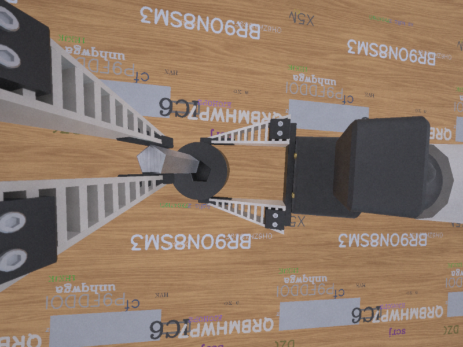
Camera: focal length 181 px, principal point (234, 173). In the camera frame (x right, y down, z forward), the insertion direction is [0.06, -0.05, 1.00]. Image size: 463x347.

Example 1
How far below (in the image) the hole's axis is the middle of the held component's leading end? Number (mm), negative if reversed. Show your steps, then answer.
Tip at (190, 164), hole at (199, 172)
Gap along the axis ≈ 4.5 mm
Pushed straight in, it lands at (192, 164)
Its miss has a component of 7.8 px toward the top of the picture
Scale that way ≈ 1.12 px/mm
Offset = 7.8 / 1.12 = 7.0 mm
So: -7.0
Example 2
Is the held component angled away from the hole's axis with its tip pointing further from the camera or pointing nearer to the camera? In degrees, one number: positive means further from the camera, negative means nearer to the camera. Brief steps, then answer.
If it were straight, the held component would be seen about 17° from end-on
It's seen about 19° from end-on
Its back end leans 19 - 17 = 2° further from the camera, so its tip points nearer to the camera
So: -2
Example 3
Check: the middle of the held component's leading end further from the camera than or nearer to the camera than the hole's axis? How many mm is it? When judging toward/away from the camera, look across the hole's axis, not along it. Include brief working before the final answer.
Tip at (190, 164), hole at (199, 172)
Gap along the axis ≈ 4.5 mm
Pushed straight in, it lands at (192, 164)
Its miss has a component of 7.1 px further from the camera
Scale that way ≈ 1.1 px/mm
Offset = 7.1 / 1.1 = 6.5 mm
So: 6.5 mm further
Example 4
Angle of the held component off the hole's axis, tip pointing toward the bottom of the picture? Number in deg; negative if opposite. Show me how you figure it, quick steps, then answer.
Tip at (190, 164)
50 mm back along its center line: (161, 161)
If it were straight, that would be at (164, 164)
The difference has a component of 3.6 px toward the top of the picture
At about 1.69 px/mm, that's 3.6 / 1.69 = 2.1 mm
Its back end leans asin(2.1 / 50) = 2° that way, so its tip points toward the bottom of the picture
So: +2
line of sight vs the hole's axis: 14°
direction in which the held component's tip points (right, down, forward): [0.10, -0.01, 1.00]
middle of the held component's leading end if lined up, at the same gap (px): (198, 172)
